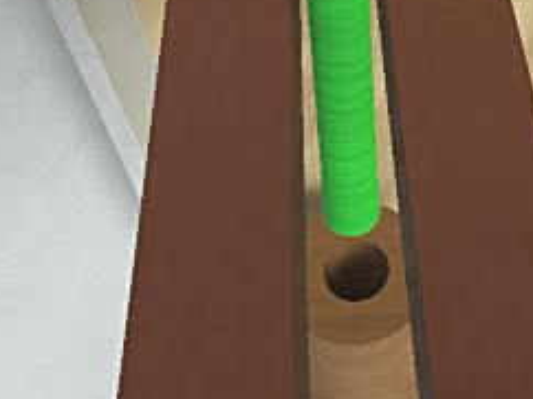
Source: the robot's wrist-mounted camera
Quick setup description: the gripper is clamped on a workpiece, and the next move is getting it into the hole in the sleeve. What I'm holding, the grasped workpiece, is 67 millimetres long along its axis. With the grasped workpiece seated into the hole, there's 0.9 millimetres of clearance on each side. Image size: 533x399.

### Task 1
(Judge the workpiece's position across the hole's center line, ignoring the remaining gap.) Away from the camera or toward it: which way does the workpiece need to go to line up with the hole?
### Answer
away

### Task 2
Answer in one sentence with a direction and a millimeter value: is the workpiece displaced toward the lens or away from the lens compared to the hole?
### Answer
It is displaced 4 mm toward the lens.

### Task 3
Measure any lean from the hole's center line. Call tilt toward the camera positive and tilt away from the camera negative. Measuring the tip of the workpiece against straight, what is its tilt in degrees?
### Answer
+5°

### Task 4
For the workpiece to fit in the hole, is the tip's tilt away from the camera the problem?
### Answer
No

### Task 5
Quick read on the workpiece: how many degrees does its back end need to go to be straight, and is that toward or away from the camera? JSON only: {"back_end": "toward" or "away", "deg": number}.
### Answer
{"back_end": "toward", "deg": 5}
